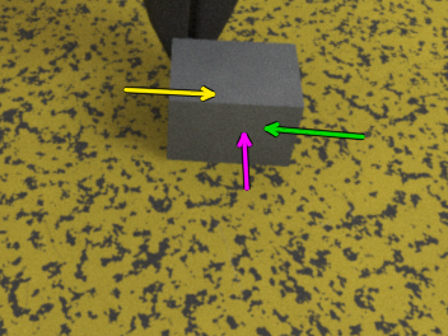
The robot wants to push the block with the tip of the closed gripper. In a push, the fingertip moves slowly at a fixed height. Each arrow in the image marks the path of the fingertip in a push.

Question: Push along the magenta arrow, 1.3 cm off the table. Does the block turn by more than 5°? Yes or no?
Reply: Yes
